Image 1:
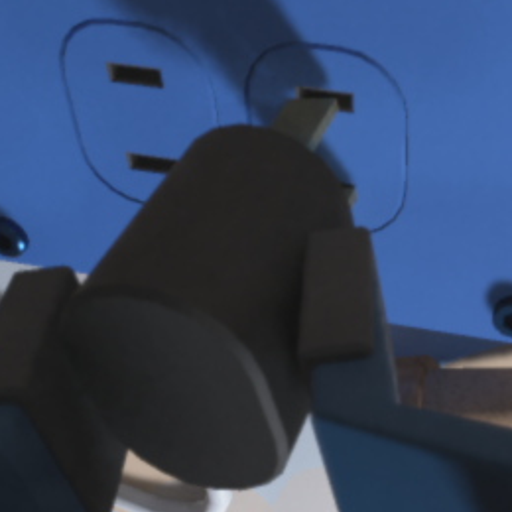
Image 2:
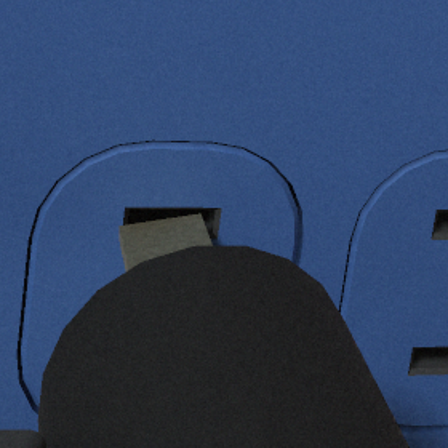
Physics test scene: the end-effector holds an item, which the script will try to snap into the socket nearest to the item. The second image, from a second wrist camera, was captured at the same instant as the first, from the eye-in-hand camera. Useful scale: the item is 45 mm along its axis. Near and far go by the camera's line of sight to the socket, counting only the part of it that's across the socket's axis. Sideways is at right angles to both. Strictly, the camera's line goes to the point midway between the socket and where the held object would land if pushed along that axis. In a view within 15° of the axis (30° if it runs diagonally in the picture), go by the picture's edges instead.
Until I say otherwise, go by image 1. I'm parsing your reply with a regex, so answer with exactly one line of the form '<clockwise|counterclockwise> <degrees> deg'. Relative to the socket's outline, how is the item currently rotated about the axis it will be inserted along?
counterclockwise 9 deg
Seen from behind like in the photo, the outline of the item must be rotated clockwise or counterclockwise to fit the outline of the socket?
clockwise
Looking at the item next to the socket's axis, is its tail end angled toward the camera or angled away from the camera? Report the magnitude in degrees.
Away, 4°
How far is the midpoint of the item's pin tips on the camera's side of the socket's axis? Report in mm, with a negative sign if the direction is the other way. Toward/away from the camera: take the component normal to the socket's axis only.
0.0
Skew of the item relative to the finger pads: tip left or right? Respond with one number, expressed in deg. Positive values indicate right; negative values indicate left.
17
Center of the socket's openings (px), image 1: (326, 146)
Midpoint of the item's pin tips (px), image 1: (324, 148)
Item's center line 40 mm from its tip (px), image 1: (197, 364)
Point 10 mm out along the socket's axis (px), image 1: (303, 185)
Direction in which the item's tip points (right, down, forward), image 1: [0.24, -0.71, 0.66]
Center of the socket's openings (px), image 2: (162, 296)
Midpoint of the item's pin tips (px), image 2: (163, 302)
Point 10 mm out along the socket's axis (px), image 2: (175, 376)
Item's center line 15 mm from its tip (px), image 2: (194, 415)
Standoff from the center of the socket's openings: 0.7 mm
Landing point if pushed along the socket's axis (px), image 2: (162, 296)
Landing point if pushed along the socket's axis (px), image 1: (326, 145)
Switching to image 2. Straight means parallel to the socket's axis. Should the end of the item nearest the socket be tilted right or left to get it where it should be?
right
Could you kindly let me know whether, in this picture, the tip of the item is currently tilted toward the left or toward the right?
The tip is tilted toward the left.
